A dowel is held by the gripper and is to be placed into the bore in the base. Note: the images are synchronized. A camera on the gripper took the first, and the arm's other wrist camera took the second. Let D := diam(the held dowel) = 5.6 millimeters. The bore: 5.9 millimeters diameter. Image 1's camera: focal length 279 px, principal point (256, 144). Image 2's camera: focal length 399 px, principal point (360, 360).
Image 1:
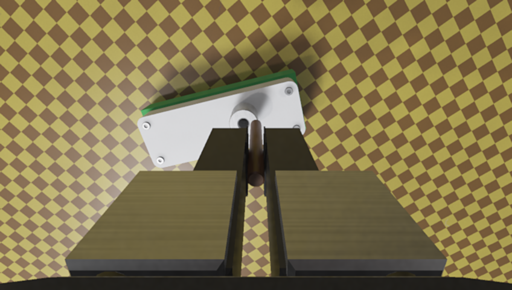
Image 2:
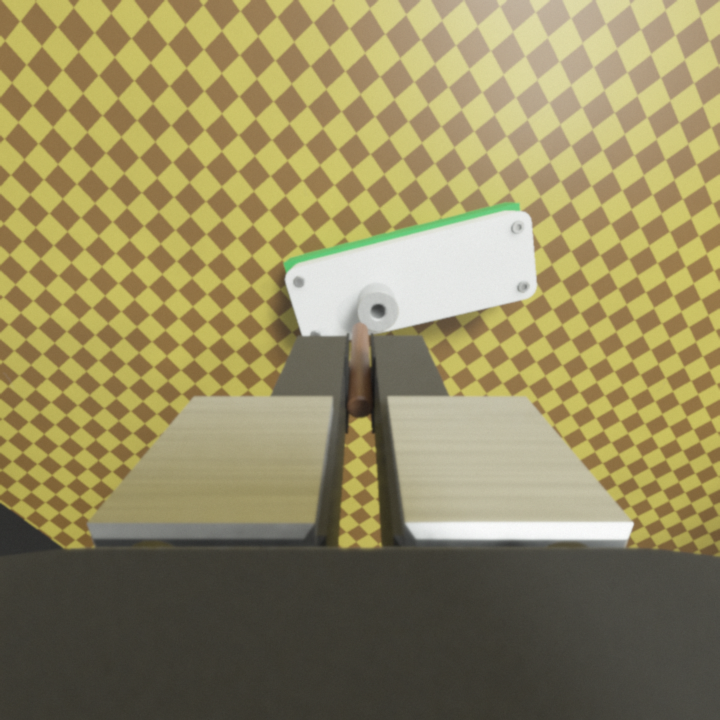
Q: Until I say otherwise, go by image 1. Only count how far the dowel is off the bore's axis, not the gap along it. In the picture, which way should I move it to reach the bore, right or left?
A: left
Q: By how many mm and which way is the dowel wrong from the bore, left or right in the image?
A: 6.5 mm right
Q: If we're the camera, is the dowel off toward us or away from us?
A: toward us
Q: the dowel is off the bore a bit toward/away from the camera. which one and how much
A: toward, 3.8 mm
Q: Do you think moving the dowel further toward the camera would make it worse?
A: Yes
